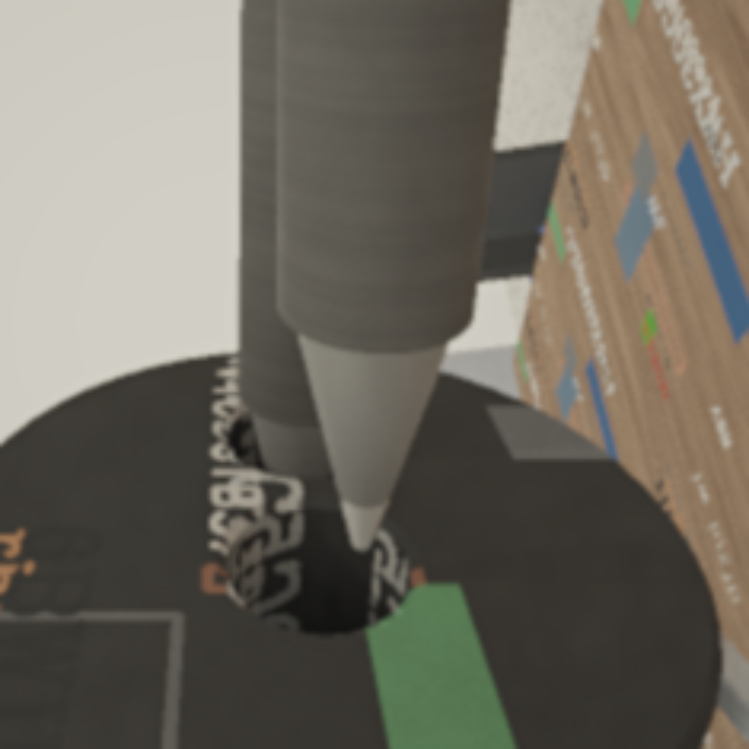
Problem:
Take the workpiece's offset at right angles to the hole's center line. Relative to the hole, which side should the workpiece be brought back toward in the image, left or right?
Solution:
Left
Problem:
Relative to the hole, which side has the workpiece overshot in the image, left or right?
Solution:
Right
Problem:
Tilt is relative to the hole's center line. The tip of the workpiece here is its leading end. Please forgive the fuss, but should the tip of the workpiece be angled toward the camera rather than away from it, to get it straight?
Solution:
Yes
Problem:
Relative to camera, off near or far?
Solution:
Near
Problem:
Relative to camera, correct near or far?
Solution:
Far
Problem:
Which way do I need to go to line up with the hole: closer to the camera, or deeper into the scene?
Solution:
Deeper into the scene.
